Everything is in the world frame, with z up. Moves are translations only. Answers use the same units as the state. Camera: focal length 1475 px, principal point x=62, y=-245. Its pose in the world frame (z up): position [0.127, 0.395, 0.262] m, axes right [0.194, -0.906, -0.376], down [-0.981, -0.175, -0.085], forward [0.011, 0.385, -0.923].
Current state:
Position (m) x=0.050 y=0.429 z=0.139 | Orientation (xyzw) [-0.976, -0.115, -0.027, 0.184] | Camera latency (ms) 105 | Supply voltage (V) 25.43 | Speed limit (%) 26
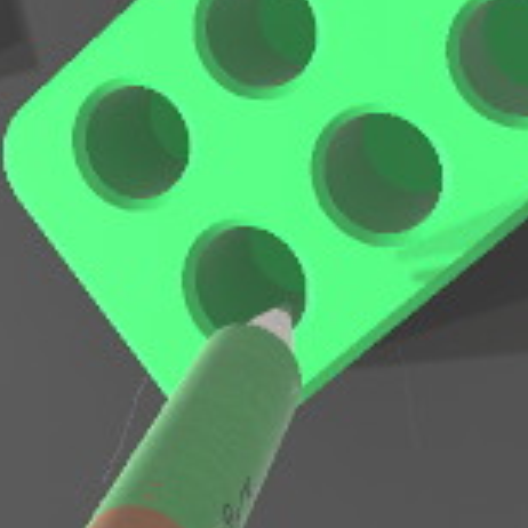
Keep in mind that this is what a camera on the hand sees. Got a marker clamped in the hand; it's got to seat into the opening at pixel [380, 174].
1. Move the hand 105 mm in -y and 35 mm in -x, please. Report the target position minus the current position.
x=-0.035 y=-0.105 z=0.000
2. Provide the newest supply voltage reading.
25.43 V
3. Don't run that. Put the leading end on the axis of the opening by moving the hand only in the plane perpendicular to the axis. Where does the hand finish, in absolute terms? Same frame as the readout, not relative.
x=0.070 y=0.421 z=0.139
